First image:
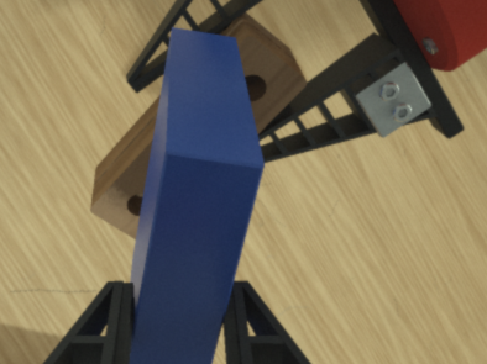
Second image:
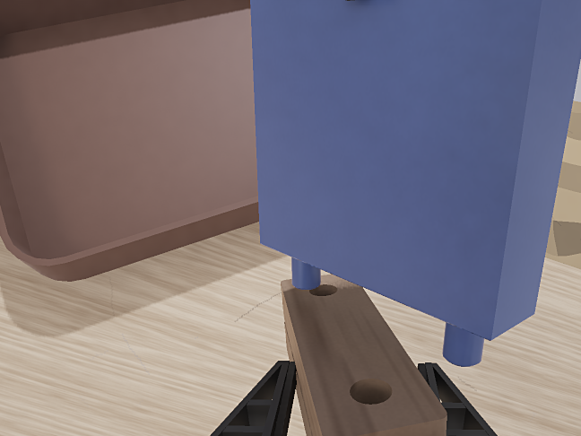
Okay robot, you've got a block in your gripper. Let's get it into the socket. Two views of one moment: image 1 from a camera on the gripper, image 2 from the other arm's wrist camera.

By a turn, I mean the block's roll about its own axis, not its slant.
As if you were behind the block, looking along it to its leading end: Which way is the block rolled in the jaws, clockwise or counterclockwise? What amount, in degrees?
clockwise, 10 degrees
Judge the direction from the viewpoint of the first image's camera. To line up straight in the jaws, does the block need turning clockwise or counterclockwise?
counterclockwise
